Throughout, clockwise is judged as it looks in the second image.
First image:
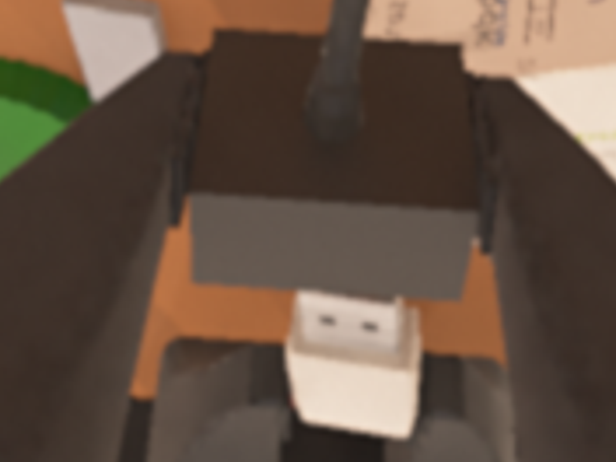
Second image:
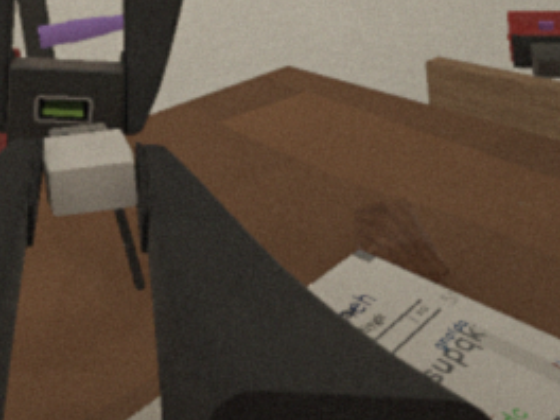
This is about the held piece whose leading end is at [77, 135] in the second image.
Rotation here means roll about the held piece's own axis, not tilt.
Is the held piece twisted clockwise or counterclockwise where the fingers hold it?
counterclockwise
